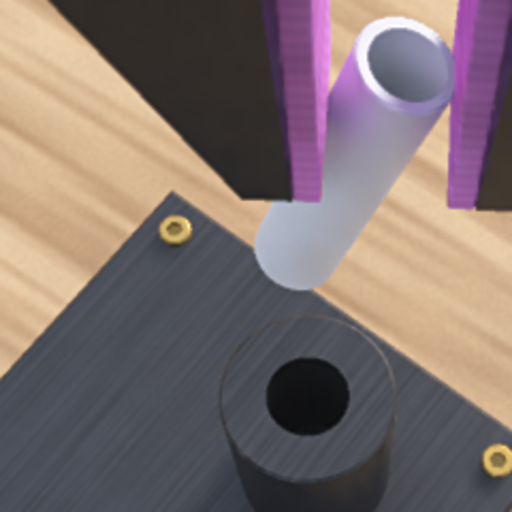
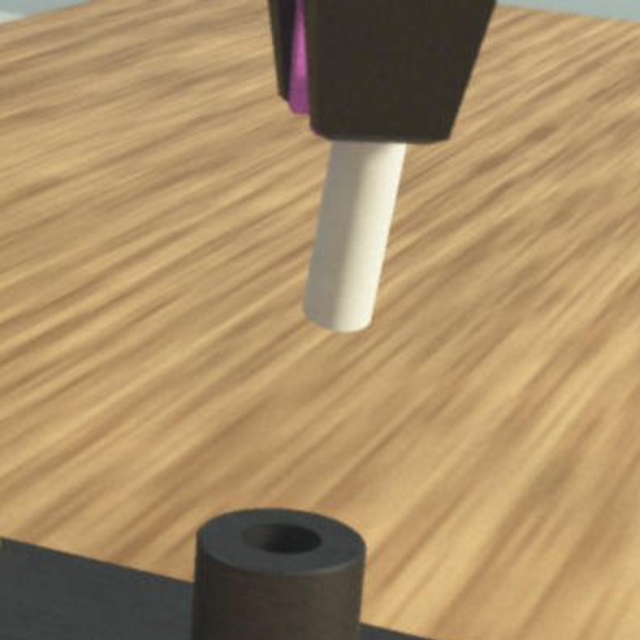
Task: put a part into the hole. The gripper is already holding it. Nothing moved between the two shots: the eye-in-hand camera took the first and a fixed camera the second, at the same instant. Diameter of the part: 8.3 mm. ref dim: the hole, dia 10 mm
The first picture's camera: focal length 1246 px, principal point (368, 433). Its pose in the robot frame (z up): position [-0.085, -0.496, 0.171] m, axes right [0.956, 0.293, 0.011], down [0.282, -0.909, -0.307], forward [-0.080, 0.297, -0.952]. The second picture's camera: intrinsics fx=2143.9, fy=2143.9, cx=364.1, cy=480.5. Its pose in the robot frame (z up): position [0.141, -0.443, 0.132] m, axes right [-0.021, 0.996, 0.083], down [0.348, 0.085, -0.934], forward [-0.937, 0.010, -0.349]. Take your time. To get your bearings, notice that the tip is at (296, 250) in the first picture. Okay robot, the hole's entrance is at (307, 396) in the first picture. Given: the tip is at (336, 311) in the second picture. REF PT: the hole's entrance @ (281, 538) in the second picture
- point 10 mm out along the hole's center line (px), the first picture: (304, 365)
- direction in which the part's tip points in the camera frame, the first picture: [-0.31, 0.30, 0.90]
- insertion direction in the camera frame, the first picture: [-0.01, 0.31, 0.95]
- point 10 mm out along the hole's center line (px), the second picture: (287, 462)
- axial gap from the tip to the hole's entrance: 2.90 cm
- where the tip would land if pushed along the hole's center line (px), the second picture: (317, 536)
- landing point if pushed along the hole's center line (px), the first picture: (307, 359)

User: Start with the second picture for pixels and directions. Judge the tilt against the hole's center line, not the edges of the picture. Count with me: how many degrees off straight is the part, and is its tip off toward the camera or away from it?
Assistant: 17 degrees, away from the camera.

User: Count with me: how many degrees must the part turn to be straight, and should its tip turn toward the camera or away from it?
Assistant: 17 degrees, toward the camera.

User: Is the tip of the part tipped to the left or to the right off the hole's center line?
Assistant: left

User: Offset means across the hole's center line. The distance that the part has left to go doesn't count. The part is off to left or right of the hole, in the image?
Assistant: Right

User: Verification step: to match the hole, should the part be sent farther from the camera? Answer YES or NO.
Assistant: NO
